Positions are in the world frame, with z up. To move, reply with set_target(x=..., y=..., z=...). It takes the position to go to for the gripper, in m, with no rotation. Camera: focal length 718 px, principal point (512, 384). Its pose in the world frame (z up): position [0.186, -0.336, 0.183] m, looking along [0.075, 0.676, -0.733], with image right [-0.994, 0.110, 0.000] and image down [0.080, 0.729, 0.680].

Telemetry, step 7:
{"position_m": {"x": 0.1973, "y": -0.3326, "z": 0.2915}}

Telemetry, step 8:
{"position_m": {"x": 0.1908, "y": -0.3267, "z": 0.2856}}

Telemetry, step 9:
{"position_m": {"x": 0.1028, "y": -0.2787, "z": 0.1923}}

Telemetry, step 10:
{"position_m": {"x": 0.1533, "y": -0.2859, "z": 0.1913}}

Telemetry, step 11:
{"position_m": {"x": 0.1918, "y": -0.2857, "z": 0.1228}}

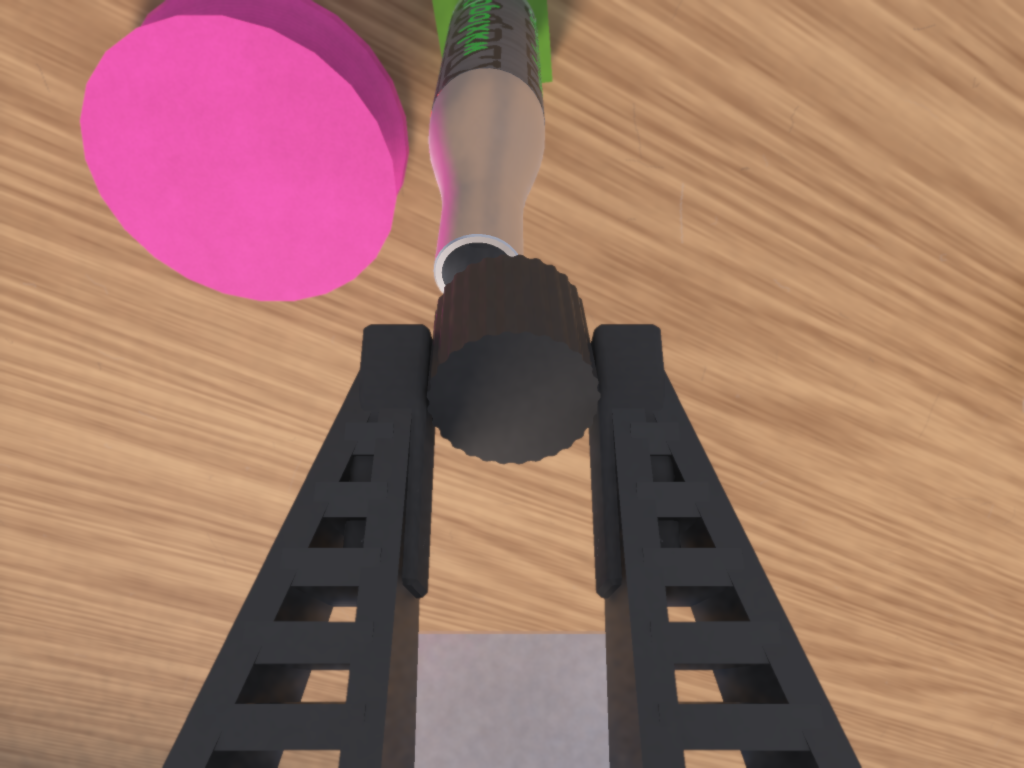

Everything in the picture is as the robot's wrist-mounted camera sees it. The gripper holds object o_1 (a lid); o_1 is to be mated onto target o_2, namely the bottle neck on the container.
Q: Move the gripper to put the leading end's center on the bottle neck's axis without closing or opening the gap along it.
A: set_target(x=0.1958, y=-0.2850, z=0.1228)

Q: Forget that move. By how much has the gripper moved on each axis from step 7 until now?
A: {"x": -0.0055, "y": 0.0469, "z": -0.1687}
